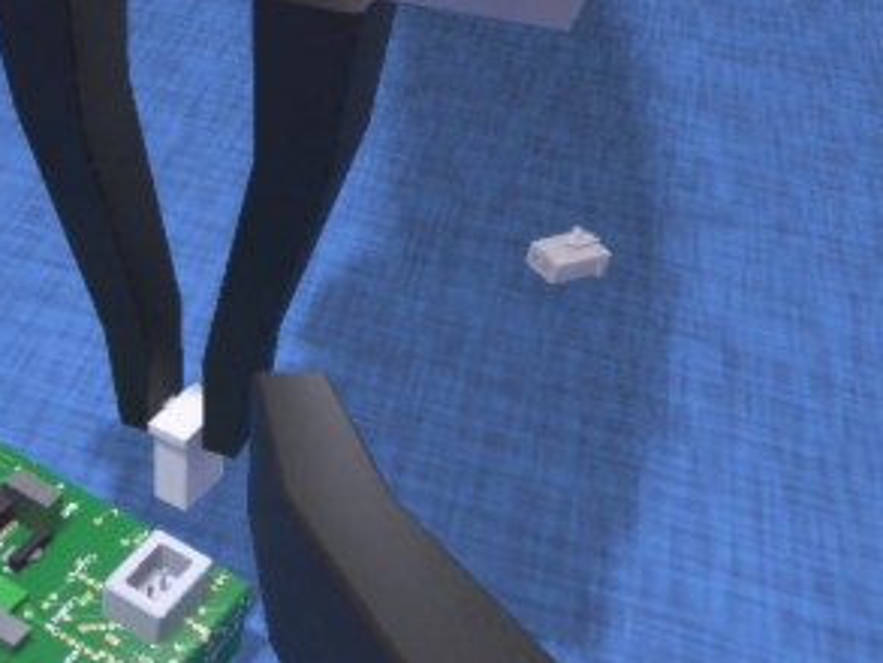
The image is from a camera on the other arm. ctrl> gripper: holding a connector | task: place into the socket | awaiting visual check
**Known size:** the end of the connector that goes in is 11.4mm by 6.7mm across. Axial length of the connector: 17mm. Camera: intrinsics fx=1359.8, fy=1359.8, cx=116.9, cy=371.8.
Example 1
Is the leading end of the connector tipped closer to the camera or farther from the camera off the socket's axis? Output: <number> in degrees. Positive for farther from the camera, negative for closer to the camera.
-1
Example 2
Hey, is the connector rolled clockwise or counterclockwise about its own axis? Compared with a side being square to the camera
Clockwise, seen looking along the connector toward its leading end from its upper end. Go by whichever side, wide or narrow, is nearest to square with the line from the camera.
Clockwise
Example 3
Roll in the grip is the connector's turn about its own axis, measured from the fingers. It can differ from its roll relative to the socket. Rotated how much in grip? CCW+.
-10°
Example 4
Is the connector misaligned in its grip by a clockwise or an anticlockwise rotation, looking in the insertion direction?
Clockwise
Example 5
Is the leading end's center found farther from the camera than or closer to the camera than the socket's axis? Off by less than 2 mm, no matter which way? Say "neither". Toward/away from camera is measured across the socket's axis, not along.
Farther
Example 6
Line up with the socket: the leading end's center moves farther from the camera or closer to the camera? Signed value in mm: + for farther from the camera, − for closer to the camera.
-10.5
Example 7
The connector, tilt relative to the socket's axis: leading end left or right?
Right
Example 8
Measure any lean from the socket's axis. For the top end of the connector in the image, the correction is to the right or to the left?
right
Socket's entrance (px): [159, 571]
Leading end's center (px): [188, 485]
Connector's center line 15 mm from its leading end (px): [189, 419]
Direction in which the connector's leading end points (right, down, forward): [0.02, 0.78, 0.62]
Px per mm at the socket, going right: 5.8
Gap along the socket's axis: 11.1 mm
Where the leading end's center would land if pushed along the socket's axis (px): [181, 529]
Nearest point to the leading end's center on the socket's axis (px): [165, 527]
